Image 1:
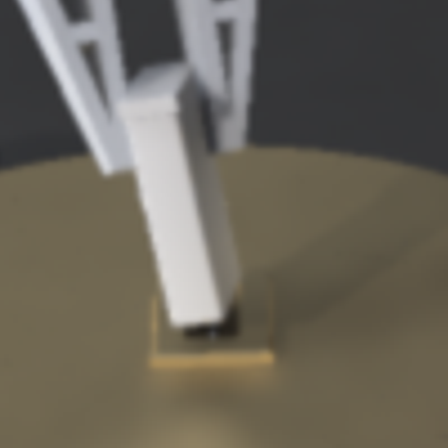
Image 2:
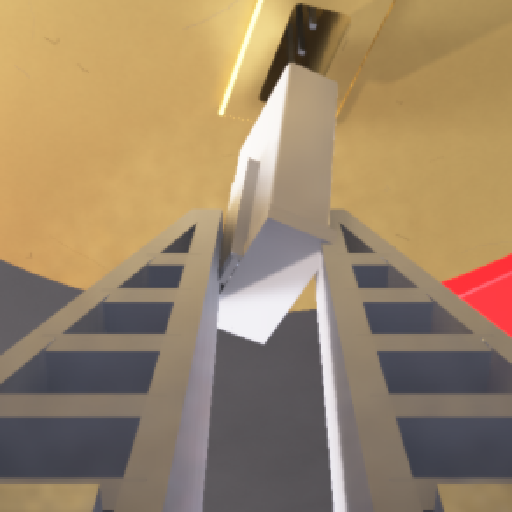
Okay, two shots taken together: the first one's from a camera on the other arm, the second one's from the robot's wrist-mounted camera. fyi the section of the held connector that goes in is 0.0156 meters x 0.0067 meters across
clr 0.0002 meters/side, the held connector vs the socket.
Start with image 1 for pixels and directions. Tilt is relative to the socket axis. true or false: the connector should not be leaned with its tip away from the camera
false
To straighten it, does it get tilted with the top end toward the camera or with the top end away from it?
Top toward
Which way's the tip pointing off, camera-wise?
Toward the camera.
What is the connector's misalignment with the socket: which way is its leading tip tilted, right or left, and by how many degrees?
Right, 9 degrees
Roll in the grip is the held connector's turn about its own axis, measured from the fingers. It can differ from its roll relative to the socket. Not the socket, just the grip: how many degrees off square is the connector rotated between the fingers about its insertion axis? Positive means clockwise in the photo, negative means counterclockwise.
24°
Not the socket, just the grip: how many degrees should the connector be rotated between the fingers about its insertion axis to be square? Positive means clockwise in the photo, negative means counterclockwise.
-24°
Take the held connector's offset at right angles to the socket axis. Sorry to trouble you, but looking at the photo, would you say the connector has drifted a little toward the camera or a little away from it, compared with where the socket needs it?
toward
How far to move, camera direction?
6.0 mm away from the camera.
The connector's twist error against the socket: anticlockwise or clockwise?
The twist error is clockwise.
